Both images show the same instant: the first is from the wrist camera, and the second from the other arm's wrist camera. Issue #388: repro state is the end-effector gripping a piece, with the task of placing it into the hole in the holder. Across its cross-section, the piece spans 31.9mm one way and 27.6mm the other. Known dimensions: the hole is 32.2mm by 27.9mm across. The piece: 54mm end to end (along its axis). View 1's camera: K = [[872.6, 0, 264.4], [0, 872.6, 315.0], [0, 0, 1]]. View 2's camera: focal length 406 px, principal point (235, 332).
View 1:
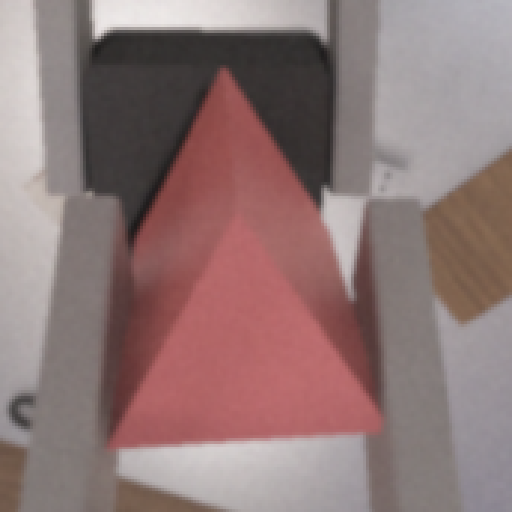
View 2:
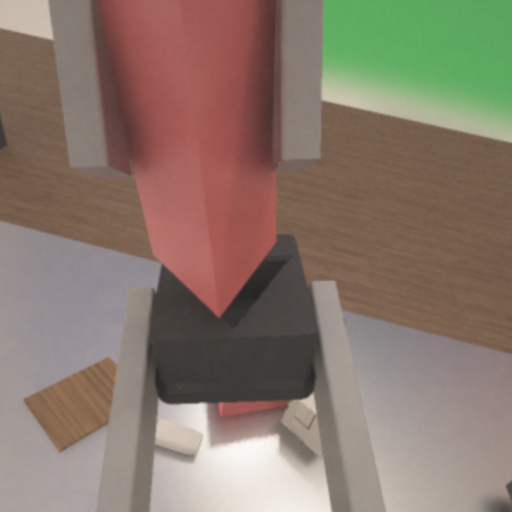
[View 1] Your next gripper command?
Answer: Tilt the piece's back end 3° left, pivoting on its tip. Turn it 3° clockwise, as seen from its back end. Move the piece 3.3 mm left and 6.1 mm away from the camera. Then slide it straight in.
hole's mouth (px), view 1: (208, 199)
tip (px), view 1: (230, 182)
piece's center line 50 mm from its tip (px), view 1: (244, 353)
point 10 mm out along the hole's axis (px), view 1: (206, 223)
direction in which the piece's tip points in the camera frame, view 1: [-0.07, -0.50, 0.86]
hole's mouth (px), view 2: (231, 278)
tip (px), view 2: (215, 268)
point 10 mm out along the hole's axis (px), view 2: (230, 246)
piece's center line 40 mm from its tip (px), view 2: (193, 76)
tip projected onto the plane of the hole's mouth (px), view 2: (217, 293)
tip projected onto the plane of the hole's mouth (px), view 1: (230, 166)

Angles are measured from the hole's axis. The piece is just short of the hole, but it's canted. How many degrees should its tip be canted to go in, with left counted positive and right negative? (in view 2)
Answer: +2°
